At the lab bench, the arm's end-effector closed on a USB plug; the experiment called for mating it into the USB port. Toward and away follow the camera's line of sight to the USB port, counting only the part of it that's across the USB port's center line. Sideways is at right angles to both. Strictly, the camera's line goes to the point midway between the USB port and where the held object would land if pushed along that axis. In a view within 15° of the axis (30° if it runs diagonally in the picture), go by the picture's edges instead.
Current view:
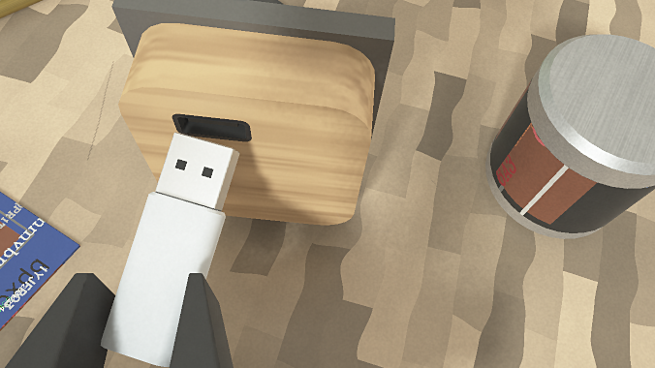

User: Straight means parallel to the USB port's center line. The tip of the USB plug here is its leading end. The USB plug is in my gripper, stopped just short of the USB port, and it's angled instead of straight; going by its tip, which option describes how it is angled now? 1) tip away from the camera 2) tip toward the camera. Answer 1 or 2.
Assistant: 2
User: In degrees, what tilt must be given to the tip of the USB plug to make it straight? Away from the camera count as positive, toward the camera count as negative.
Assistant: +24°
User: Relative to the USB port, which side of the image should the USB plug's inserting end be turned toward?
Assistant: Left
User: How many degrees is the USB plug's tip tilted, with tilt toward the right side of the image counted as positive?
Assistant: 5°
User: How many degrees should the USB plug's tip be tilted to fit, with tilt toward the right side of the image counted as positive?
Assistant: -5°
